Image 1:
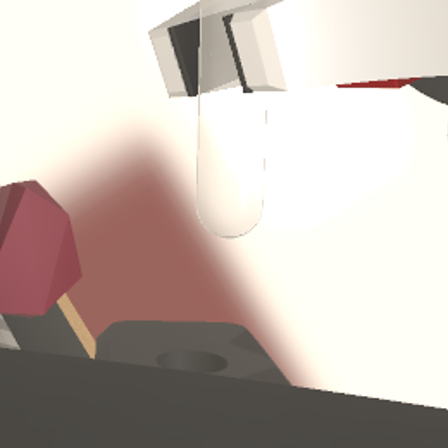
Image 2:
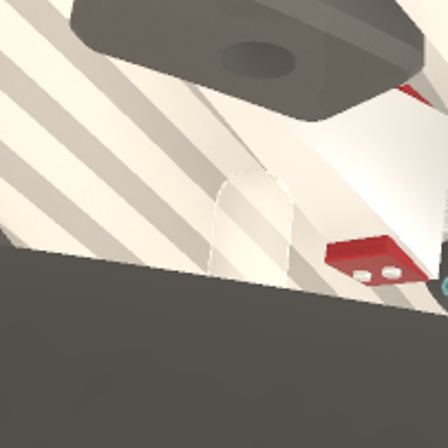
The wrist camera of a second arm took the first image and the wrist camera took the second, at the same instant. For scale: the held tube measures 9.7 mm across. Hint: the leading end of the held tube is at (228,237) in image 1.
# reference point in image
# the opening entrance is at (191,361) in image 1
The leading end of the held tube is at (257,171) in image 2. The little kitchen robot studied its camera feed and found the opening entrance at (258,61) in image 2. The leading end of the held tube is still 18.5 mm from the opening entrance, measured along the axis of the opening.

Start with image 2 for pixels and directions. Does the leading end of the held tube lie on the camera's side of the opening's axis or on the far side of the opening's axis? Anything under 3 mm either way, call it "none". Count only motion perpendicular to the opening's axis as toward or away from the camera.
camera's side

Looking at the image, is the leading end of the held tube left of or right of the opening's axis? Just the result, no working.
right

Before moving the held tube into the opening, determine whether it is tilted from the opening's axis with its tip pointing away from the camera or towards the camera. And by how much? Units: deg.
1.0° towards
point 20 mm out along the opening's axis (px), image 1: (199,227)
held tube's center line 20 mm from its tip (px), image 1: (232,100)
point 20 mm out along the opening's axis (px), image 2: (247,194)
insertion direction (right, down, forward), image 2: [0.08, -0.99, 0.14]
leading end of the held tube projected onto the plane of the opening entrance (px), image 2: (267,45)
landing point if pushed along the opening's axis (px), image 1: (219,358)

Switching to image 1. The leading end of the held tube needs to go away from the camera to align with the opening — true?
no
